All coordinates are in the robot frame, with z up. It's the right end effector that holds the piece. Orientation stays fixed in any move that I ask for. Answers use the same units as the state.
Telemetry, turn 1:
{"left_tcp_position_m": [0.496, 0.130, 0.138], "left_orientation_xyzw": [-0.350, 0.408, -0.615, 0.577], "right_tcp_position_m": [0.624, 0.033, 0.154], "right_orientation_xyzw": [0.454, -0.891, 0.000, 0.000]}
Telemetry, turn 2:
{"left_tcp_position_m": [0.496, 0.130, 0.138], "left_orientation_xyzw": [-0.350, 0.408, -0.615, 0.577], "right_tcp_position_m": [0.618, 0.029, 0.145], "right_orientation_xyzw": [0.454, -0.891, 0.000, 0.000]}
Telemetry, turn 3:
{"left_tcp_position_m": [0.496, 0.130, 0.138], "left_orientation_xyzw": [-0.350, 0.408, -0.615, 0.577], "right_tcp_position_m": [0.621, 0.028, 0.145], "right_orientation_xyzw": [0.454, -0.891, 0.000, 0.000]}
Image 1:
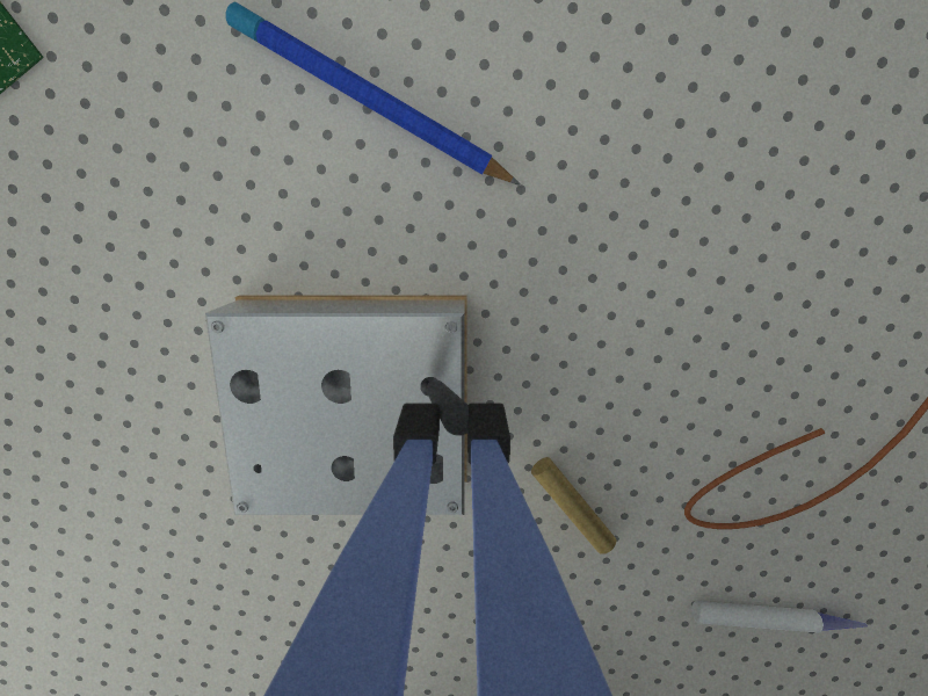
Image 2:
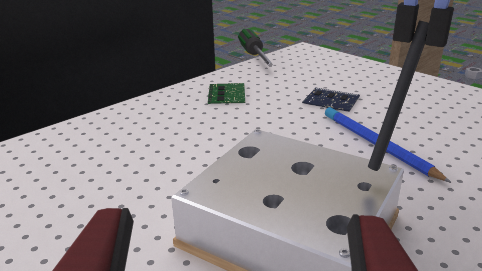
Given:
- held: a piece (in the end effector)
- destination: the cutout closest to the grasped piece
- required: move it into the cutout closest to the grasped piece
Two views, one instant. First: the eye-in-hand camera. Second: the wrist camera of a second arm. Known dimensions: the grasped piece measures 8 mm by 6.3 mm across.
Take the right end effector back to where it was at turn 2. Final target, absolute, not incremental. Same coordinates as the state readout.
[0.618, 0.029, 0.145]
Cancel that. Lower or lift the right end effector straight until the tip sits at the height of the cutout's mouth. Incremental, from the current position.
[0.000, 0.000, -0.012]
